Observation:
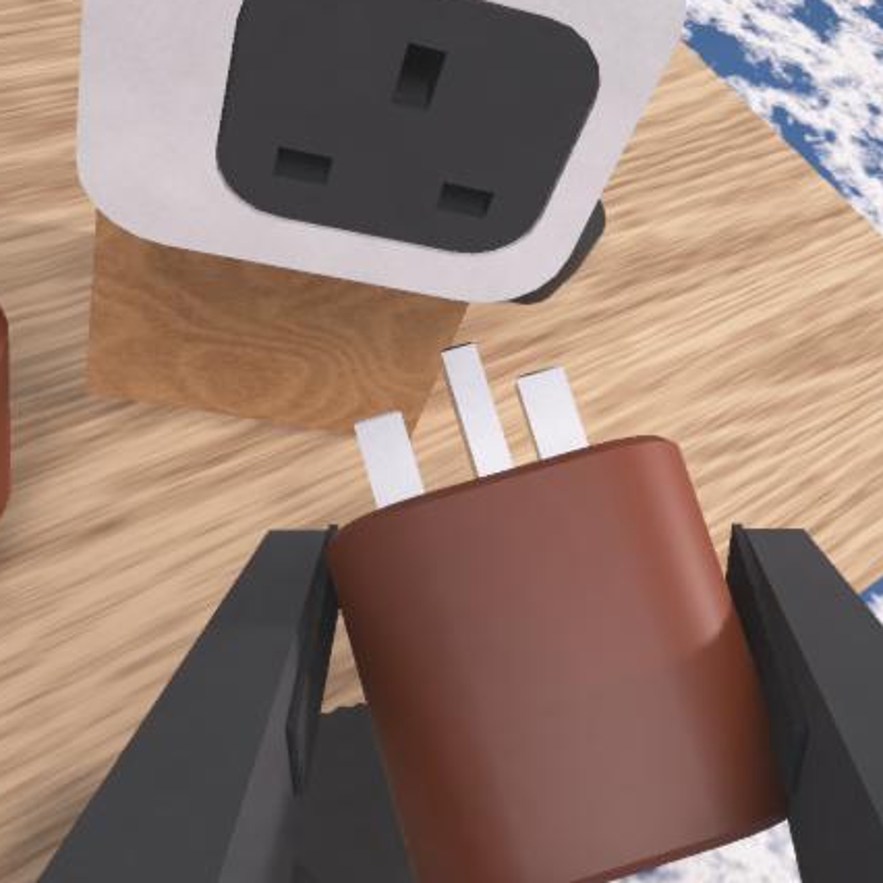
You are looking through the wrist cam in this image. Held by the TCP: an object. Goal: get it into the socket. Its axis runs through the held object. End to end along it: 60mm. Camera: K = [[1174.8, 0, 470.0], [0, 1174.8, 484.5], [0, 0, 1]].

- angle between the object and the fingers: 49 degrees

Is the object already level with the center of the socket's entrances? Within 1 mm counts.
no

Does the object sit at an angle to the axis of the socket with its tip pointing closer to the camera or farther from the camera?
closer

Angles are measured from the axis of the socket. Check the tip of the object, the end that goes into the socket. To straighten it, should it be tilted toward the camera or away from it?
Away from it

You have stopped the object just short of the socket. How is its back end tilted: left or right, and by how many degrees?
Right, 15°
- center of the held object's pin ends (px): (457, 374)
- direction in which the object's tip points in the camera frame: [-0.28, -0.94, 0.20]

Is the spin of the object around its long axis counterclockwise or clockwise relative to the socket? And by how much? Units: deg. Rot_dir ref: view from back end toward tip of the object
counterclockwise, 21 degrees
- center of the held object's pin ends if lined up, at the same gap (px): (404, 283)

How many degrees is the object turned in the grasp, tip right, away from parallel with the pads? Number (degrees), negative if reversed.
-17
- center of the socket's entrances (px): (402, 127)
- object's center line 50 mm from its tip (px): (579, 771)
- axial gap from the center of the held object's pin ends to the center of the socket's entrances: 27.4 mm
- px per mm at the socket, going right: 7.9
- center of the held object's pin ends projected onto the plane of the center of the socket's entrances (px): (451, 222)

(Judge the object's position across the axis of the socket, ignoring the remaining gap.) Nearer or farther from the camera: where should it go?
nearer
